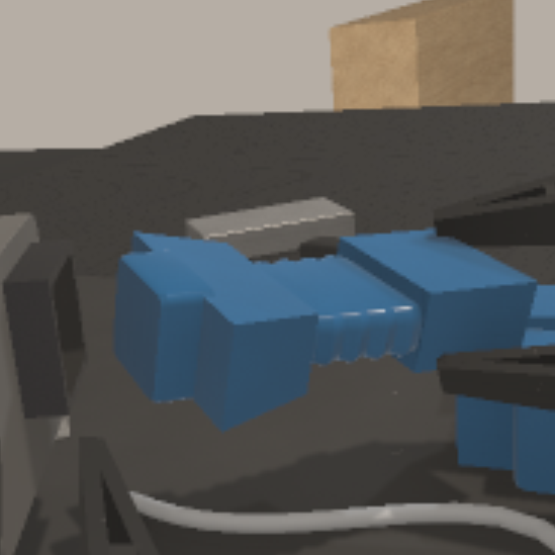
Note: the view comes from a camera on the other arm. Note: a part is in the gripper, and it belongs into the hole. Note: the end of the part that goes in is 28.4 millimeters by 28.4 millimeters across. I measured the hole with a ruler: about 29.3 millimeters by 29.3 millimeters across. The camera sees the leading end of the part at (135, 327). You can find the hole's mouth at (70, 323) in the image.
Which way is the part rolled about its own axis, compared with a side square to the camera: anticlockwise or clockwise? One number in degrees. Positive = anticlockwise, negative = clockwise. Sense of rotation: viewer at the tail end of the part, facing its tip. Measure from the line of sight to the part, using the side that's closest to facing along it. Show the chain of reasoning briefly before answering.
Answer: Across its tip, its midline runs from (131, 376) to (138, 275)
Square to the camera, that would run from (141, 383) to (128, 271)
So it's rolled about 28° anticlockwise
So: 28
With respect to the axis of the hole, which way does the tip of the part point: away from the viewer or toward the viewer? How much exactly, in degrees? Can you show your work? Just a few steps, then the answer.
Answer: If it were straight, the part would be seen about 83° from end-on
It's seen about 111° from end-on
Its tail end leans 111 - 83 = 28° away from the viewer, so its tip points toward the viewer
So: toward, 28 degrees
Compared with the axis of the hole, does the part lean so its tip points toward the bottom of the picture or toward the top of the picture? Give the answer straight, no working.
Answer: down
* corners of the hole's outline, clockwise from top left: (71, 251), (85, 355), (69, 401), (51, 286)
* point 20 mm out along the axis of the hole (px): (149, 317)
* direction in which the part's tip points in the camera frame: [-0.96, 0.09, -0.26]
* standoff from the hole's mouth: 17.0 mm
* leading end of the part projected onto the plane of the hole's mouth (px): (65, 332)
